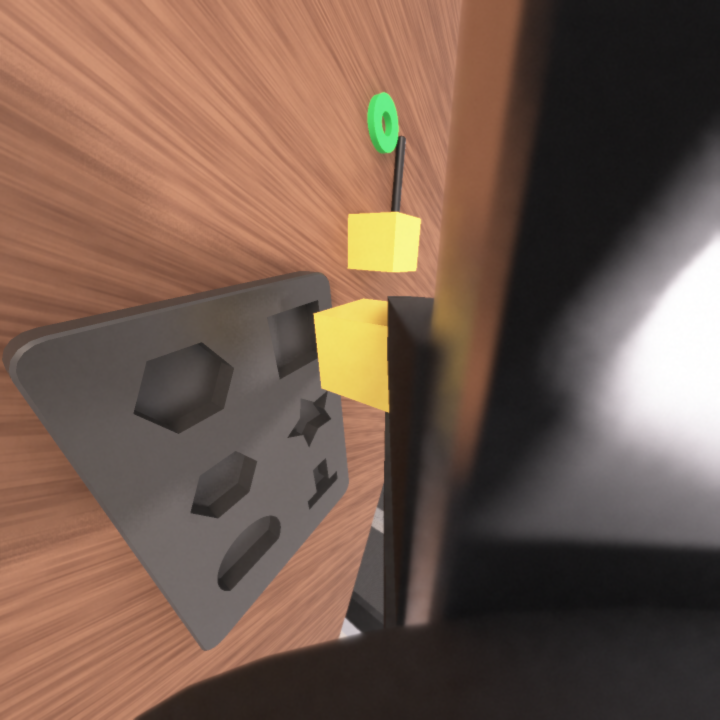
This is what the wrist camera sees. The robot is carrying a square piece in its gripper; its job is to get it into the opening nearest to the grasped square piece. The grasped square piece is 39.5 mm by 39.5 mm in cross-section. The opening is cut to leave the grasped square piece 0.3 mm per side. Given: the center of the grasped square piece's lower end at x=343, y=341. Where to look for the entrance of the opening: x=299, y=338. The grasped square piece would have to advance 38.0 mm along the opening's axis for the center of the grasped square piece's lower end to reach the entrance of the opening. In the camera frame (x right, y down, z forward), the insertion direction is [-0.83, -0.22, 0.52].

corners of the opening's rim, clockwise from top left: x=266, y=317, x=318, y=299, x=324, y=354, x=279, y=379
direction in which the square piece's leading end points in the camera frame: [-0.83, -0.20, 0.53]
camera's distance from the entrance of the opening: 18.0 cm
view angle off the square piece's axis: 52.0°
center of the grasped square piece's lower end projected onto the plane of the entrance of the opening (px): x=295, y=328

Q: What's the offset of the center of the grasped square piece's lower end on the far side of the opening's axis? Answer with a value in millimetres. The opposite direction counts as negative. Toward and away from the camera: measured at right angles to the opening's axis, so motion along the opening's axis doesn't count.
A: -5.2

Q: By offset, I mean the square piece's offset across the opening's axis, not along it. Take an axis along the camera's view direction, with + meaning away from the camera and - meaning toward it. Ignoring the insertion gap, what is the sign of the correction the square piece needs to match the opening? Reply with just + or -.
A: +

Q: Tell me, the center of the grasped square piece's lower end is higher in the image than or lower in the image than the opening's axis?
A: higher

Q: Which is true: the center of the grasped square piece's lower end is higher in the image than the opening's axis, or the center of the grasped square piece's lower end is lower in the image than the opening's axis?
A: higher

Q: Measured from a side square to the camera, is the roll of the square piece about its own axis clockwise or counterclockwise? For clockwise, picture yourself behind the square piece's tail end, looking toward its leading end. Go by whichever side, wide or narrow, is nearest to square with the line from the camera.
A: counterclockwise

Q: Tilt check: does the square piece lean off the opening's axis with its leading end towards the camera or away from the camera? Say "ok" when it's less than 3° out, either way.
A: ok

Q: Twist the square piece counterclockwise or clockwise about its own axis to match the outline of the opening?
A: counterclockwise
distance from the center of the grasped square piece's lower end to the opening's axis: 7.3 mm
